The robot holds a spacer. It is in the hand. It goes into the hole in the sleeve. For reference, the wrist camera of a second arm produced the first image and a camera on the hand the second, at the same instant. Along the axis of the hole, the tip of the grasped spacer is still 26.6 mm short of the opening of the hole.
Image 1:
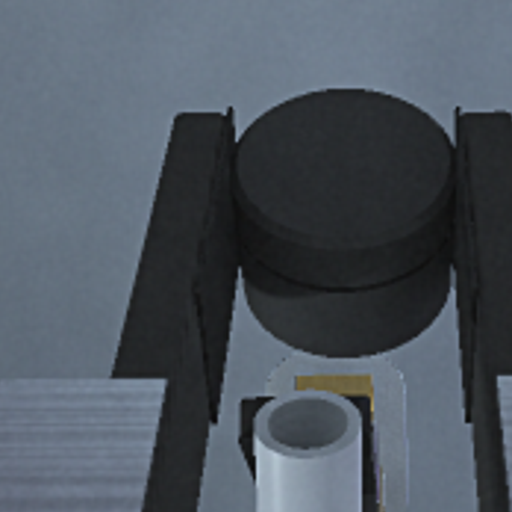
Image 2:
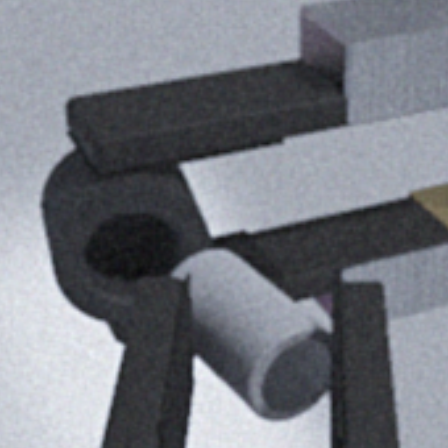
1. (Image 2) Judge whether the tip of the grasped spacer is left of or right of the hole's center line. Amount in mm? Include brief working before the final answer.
Tip at (204, 295), hole at (134, 258)
Gap along the axis ≈ 26.6 mm
Pushed straight in, it lands at (175, 222)
Its miss has a component of 51.0 px right
Scale that way ≈ 5.23 px/mm
Offset = 51.0 / 5.23 = 9.8 mm
So: 9.8 mm right
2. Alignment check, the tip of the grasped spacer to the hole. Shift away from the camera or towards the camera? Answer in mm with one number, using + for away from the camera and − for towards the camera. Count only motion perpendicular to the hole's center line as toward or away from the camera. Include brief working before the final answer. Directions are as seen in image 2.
Image 2: tip at (204, 295), hole at (134, 258)
Image 1: tip at (308, 422), hole at (347, 273)
Let g be the gap along the axis, d the offset away from image 2's camera, and s the offset to the right in image 2
s ≈ 9.8 mm
In image 2 it looks 9.6 mm out along the axis: 0.53 g + 0.85 d - 0.04 s = 9.6
In image 1 it looks -7.2 mm across the axis (right is positive): 0.96 d - 0.27 s = -7.2
Solving: g = 26.5 mm, d = -4.7 mm
So: 4.7
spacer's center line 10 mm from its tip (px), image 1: (309, 471)
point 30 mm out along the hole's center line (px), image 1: (351, 390)
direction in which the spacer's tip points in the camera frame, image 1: [0.02, -0.90, -0.45]
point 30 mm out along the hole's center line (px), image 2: (162, 346)
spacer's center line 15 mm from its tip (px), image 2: (251, 336)
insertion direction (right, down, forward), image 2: [-0.29, -0.55, 0.79]
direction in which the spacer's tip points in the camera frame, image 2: [-0.57, -0.46, 0.68]
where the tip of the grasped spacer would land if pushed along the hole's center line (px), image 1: (299, 318)
